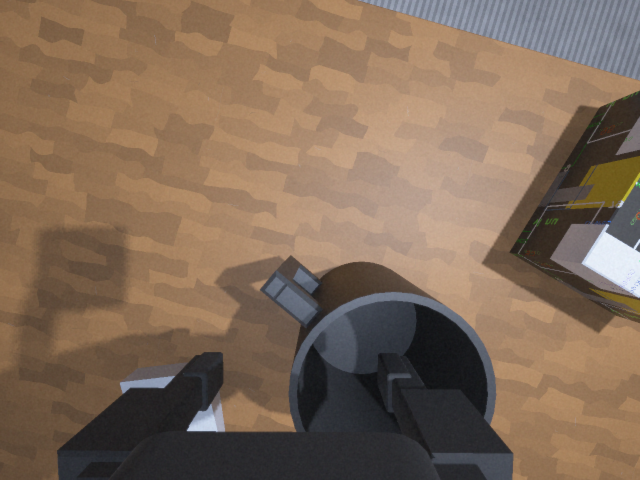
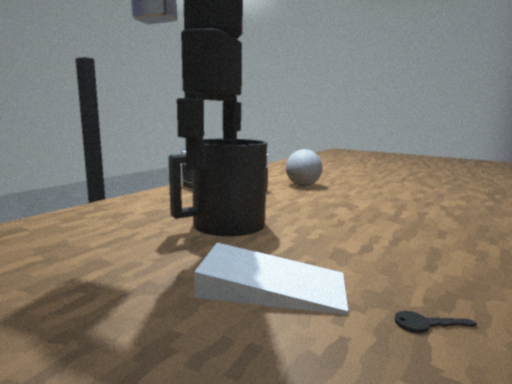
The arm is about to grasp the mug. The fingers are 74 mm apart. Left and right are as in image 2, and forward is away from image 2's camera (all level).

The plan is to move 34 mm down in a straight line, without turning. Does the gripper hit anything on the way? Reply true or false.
false
